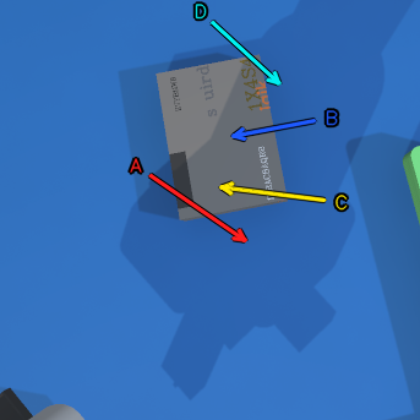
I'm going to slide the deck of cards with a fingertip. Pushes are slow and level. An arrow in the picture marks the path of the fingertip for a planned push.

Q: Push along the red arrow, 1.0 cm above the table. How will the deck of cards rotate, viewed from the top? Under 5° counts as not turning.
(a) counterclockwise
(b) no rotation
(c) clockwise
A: a

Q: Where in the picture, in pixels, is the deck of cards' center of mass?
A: [222, 138]

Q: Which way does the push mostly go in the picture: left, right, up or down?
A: right

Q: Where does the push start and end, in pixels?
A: From [150, 175] to [244, 239]
